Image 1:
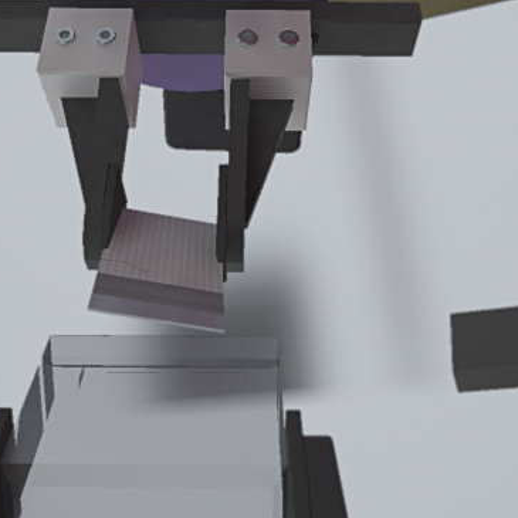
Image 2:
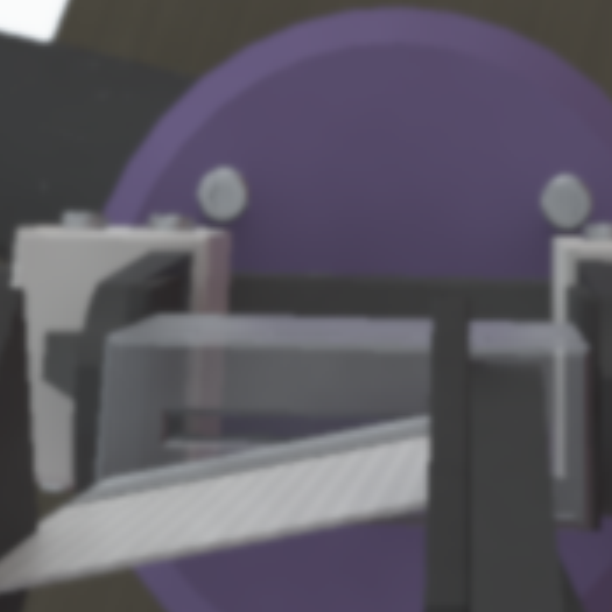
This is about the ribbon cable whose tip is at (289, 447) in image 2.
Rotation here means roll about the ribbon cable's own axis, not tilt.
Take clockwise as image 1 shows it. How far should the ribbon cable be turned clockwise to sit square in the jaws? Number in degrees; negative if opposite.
-12

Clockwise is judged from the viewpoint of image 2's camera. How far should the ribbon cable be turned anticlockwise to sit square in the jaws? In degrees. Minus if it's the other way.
-12

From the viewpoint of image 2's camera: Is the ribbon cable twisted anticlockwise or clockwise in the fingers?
Anticlockwise
